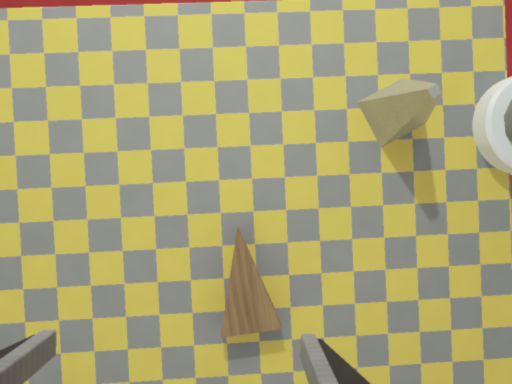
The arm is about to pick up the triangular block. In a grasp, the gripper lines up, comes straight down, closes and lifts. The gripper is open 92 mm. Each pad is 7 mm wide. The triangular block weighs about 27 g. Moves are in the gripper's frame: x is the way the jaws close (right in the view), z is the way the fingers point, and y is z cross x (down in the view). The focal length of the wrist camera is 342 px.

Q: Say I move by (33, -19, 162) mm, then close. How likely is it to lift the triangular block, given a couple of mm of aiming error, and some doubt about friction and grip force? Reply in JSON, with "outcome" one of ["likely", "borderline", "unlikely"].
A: {"outcome": "borderline"}

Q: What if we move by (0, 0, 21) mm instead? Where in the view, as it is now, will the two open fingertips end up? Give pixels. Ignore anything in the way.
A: (83, 320) and (292, 323)

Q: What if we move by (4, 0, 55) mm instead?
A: (120, 296) and (291, 299)
